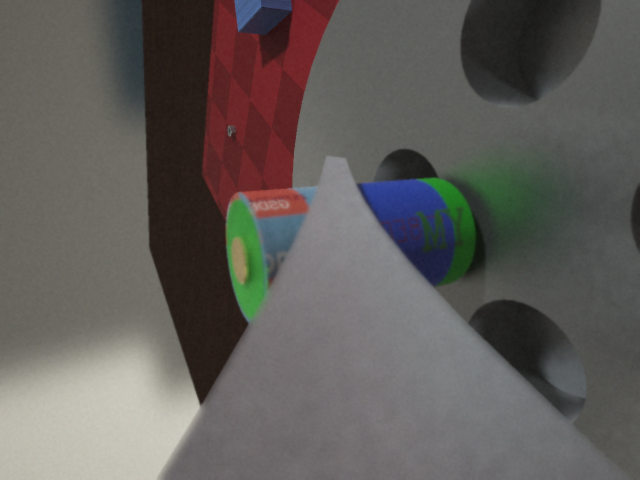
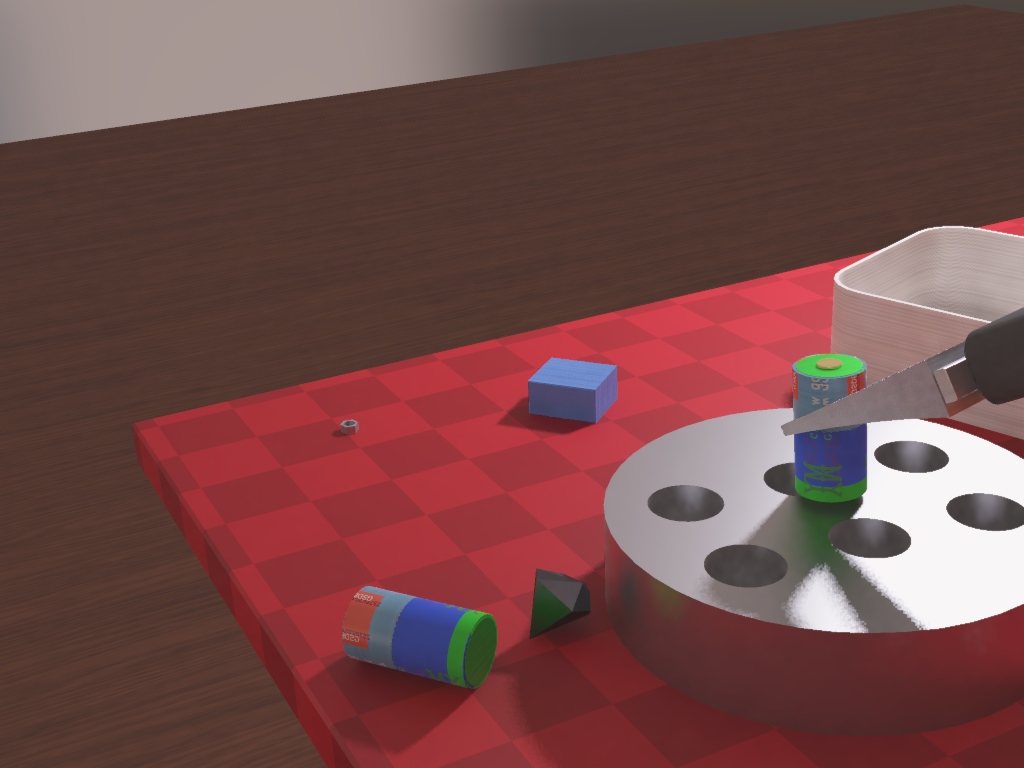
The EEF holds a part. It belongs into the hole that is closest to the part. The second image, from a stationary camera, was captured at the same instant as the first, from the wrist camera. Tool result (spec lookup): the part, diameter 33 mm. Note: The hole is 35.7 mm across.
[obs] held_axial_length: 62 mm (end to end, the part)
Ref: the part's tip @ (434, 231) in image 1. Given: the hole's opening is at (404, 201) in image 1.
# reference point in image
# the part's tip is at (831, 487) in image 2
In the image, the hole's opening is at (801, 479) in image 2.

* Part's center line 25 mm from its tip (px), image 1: (366, 241)
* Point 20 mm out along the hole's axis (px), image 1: (356, 208)
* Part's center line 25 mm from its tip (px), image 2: (830, 438)
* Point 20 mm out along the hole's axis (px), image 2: (802, 441)
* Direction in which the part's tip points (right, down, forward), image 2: [0.09, 0.93, 0.35]
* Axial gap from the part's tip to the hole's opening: 2.8 mm
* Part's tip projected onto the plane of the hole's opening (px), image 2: (830, 492)
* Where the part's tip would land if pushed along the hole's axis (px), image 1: (441, 230)

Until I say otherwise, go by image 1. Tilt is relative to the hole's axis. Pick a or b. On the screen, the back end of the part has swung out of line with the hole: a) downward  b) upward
b

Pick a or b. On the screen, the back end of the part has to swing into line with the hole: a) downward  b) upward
a

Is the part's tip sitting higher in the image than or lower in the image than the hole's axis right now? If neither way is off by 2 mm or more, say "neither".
Lower

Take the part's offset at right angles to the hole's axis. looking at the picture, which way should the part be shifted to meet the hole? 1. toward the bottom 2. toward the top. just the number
2

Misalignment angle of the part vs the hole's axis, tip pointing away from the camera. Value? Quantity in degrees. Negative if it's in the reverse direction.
-4

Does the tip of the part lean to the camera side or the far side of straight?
It leans to the camera side, by 4°.

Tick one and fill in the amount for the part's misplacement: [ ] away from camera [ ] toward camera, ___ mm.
Toward camera, 14.6 mm

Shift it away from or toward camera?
Away
